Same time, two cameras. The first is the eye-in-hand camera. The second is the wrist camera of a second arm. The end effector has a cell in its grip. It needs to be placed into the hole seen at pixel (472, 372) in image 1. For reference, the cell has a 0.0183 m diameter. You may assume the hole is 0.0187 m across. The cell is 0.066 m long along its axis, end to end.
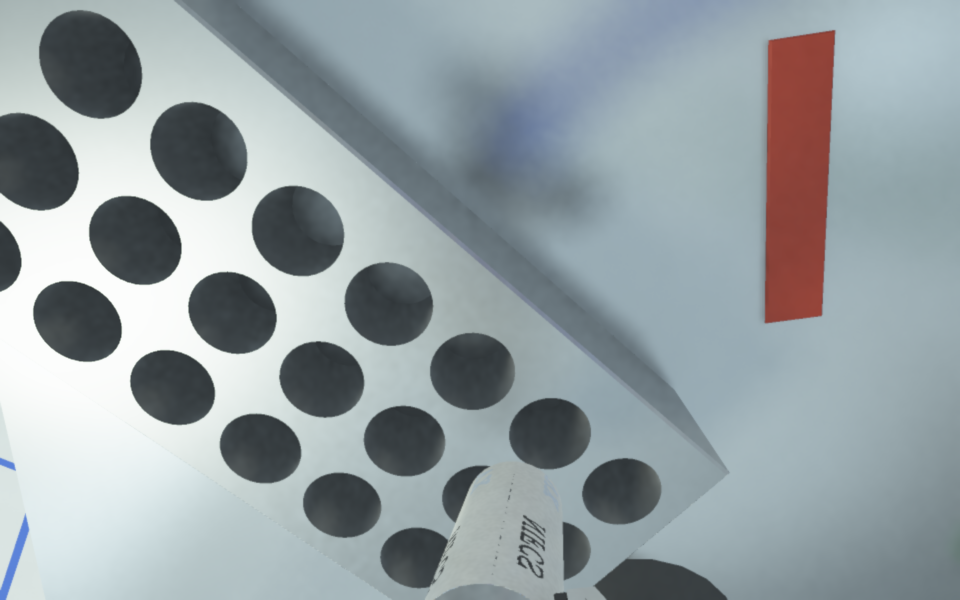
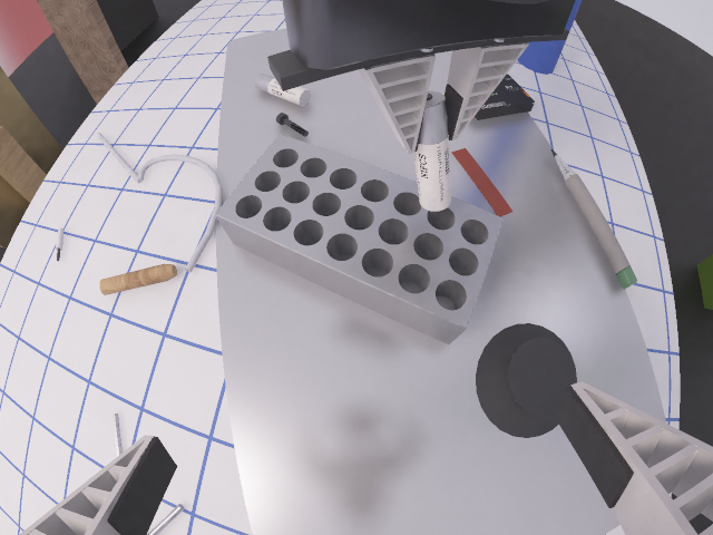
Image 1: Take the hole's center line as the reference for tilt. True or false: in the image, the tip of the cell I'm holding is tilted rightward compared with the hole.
True

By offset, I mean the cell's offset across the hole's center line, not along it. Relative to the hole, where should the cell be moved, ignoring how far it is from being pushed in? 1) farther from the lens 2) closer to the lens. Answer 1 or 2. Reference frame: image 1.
2

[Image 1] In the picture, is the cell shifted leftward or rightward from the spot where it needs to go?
It's shifted rightward.

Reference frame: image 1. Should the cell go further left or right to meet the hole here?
left

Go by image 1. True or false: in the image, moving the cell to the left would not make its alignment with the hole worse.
True

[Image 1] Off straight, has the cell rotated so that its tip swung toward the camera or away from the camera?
Away from the camera

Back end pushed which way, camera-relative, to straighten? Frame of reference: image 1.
Away from the camera.
